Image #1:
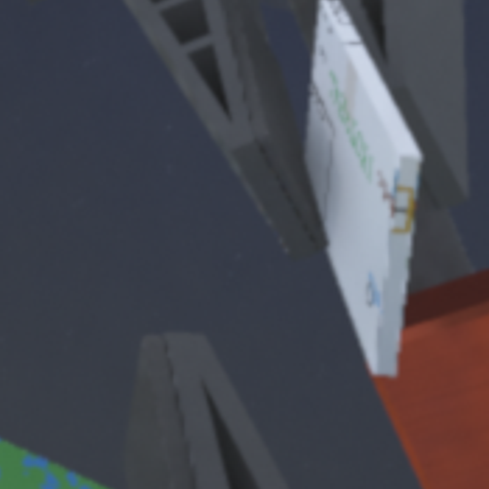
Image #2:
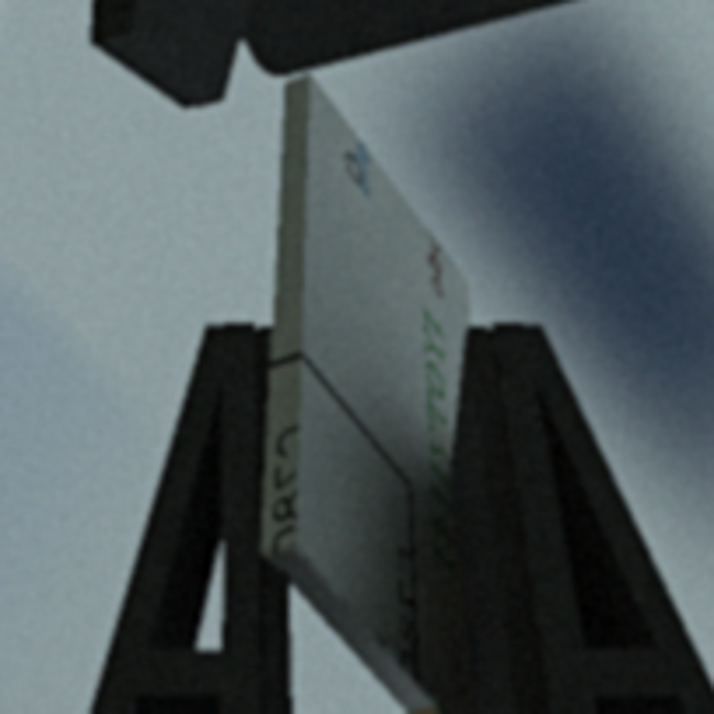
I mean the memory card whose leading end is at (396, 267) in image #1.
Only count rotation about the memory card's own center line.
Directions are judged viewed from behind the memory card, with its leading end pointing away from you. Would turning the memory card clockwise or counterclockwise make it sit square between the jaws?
clockwise
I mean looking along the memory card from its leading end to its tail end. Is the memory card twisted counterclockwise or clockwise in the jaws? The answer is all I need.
clockwise
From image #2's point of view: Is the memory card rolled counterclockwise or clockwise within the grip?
counterclockwise
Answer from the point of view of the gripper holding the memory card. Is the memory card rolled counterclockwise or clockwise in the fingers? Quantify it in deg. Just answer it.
31° counterclockwise
